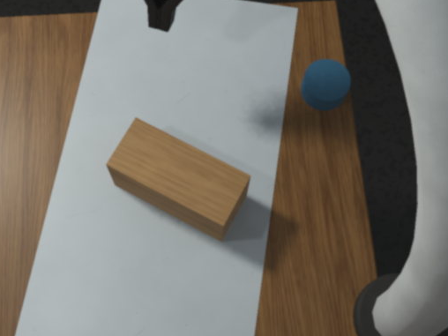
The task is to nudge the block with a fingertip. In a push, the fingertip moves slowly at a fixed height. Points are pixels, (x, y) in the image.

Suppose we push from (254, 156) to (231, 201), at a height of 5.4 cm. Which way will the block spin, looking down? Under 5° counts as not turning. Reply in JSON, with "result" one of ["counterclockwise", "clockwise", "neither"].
{"result": "clockwise"}
